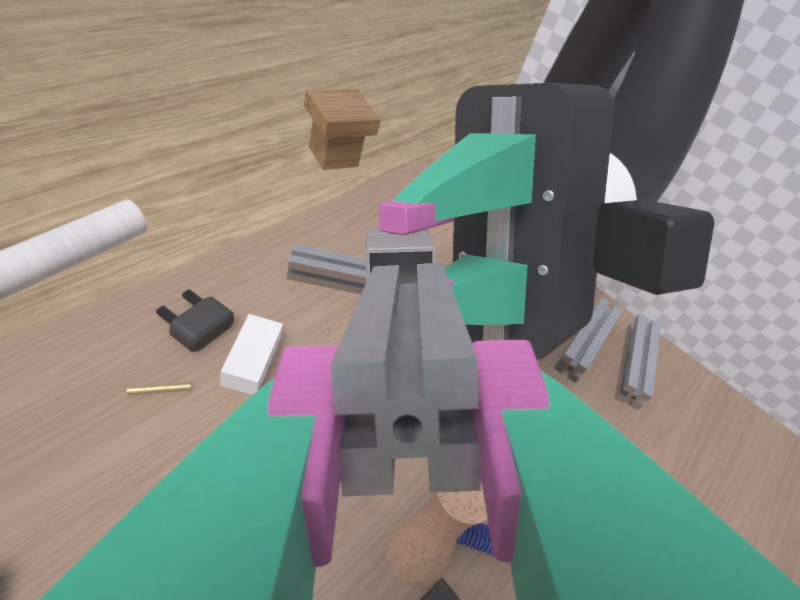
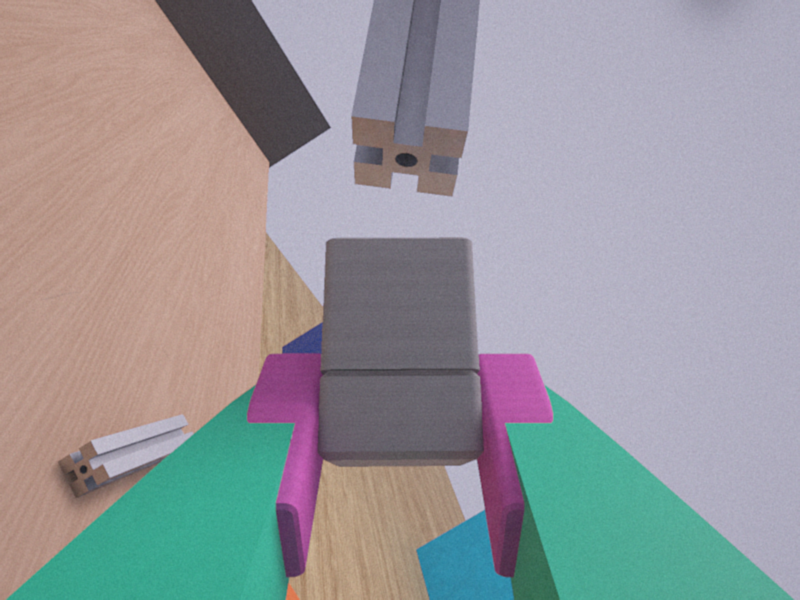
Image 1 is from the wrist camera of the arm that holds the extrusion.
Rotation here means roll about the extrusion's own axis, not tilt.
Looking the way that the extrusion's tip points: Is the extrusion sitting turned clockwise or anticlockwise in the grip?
Anticlockwise
